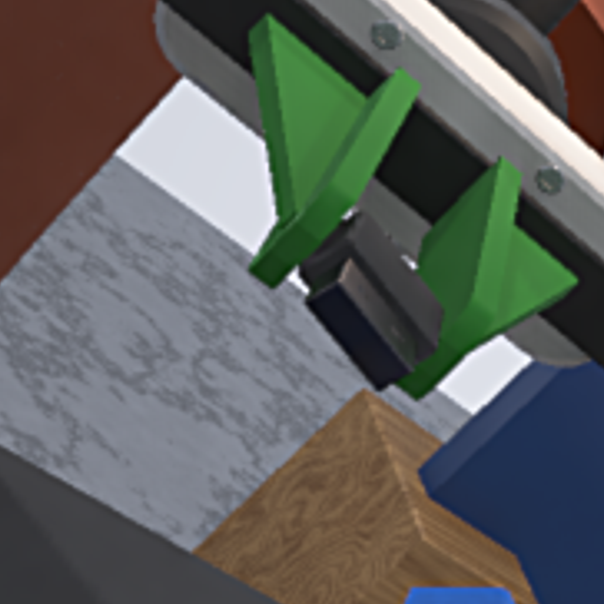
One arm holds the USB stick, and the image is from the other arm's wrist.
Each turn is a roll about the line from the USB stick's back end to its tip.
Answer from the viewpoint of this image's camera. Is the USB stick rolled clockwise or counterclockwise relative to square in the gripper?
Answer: clockwise

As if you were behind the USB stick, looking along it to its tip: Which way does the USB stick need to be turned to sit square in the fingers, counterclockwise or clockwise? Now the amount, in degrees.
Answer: clockwise, 14°

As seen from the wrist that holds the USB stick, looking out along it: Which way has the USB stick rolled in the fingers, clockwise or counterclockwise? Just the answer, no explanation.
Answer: counterclockwise
